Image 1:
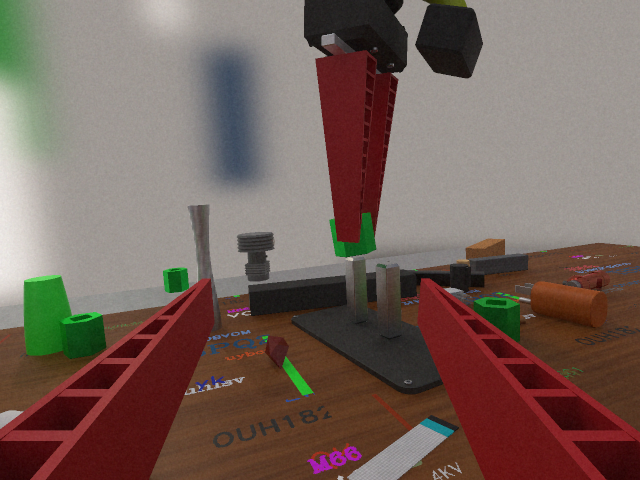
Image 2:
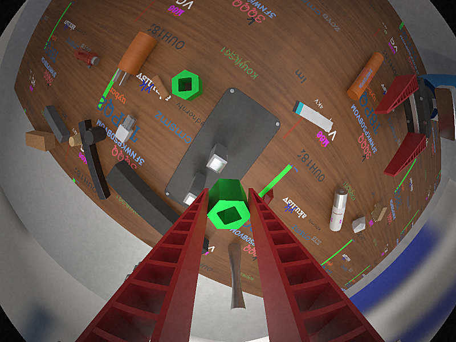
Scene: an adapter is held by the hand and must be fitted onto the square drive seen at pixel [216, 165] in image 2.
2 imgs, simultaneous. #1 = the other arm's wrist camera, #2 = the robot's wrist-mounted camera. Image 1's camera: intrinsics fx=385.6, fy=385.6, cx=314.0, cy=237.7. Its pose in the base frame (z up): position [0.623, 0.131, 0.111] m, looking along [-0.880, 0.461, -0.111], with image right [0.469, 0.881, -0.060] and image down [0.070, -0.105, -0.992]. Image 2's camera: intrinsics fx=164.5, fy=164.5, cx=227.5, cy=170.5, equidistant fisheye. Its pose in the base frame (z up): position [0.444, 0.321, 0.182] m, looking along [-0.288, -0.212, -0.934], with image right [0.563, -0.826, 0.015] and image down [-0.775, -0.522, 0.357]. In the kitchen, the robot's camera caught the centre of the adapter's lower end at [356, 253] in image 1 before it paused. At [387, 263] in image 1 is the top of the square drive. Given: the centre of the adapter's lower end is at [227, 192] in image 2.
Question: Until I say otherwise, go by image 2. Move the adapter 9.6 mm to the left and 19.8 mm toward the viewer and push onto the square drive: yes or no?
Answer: No. Swing the adapter's tail end 3 degrees to the left and 6 degrees toward the viewer, pivoting on its leading end. Twist it 31 degrees anticlockwise, as seen from its tail end. Then make that move, and guide it straight on.
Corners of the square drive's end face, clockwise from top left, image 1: [377, 263], [388, 261], [397, 263], [386, 265]
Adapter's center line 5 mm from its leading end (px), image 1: [354, 246]
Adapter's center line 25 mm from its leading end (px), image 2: [229, 214]
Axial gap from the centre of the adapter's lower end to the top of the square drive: 8.6 mm
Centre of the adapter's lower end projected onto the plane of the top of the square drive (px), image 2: [227, 187]
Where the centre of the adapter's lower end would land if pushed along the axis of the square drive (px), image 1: [356, 264]
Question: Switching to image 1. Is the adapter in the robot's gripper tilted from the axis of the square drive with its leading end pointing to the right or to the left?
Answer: Right
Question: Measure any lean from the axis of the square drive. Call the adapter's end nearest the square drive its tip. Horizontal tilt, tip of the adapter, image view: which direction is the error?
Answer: Right
